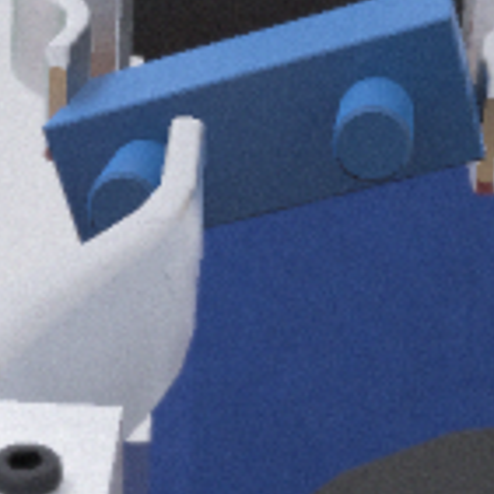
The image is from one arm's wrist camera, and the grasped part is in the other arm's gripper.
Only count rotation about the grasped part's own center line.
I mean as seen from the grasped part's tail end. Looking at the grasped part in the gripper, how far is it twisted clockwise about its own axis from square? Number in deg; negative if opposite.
20

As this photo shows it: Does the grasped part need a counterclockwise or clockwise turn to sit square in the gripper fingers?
clockwise
